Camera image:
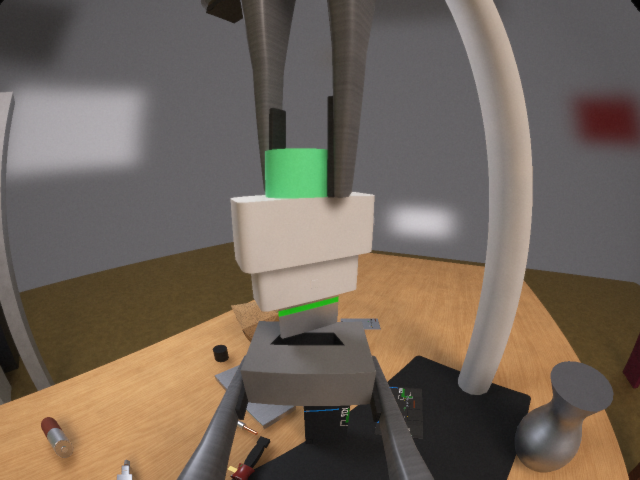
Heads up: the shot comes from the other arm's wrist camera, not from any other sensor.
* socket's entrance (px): (307, 338)
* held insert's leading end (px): (307, 327)
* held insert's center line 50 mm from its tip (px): (305, 224)
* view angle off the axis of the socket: 53°
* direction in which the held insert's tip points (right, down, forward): [0.00, 0.95, 0.30]
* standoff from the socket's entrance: 5.5 mm
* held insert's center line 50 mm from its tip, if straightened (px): (305, 224)
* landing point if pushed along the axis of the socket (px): (307, 336)
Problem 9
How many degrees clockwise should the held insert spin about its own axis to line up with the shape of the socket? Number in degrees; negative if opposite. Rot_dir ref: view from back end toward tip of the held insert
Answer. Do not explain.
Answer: 27
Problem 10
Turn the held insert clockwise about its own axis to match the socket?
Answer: yes
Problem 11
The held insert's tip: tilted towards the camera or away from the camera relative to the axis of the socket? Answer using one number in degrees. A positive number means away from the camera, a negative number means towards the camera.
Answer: 2
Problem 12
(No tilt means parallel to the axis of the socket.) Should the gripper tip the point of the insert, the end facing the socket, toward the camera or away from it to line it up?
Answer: Toward the camera
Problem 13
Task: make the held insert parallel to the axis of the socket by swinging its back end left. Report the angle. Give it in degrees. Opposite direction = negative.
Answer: 0
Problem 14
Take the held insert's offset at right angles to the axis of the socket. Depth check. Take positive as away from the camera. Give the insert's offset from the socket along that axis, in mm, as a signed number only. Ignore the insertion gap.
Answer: +2.2
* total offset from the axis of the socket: 2.2 mm
